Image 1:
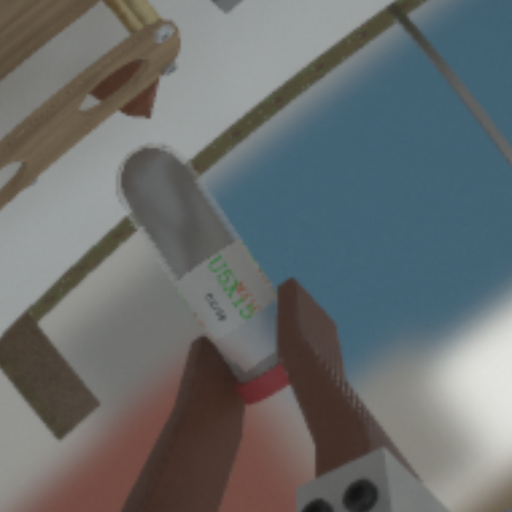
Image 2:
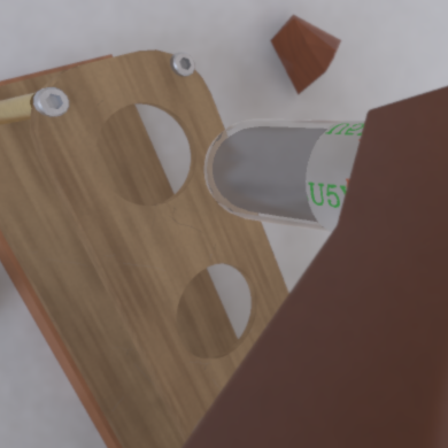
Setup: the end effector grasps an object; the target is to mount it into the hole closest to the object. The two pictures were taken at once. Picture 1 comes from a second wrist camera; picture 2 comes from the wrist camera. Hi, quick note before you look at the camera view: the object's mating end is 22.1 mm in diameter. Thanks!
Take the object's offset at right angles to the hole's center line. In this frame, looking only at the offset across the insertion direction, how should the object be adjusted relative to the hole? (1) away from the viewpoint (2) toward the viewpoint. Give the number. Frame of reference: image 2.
2
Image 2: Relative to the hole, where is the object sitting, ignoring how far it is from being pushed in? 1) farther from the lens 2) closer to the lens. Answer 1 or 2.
1
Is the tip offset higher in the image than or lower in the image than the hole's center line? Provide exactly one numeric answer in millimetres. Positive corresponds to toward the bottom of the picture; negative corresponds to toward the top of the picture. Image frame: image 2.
4
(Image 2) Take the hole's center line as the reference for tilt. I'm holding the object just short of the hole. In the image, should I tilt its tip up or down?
Down
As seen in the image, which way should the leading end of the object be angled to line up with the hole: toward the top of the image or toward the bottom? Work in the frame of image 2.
bottom
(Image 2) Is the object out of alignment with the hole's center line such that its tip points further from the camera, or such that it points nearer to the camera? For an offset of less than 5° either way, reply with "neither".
neither
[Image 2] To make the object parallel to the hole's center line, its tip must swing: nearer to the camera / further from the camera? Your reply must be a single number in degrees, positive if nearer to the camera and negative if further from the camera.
2.8
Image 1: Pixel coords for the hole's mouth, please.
(114, 87)
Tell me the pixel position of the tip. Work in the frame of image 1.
(134, 151)
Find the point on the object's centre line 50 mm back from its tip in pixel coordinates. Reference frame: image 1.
(233, 301)
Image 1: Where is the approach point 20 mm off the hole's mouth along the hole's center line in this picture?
(158, 142)
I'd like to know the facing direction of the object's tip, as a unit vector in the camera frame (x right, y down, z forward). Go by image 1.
[-0.55, -0.83, -0.11]
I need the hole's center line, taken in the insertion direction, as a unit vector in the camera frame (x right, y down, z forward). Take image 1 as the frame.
[-0.61, -0.77, -0.19]
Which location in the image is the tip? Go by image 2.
(227, 166)
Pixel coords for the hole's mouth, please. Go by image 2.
(150, 154)
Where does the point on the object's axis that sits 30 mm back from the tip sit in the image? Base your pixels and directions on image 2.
(322, 175)
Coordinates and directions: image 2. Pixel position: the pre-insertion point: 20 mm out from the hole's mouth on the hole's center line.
(206, 148)
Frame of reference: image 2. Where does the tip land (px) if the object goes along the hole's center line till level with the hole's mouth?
(181, 170)
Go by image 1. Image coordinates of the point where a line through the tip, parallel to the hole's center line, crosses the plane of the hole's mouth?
(99, 107)
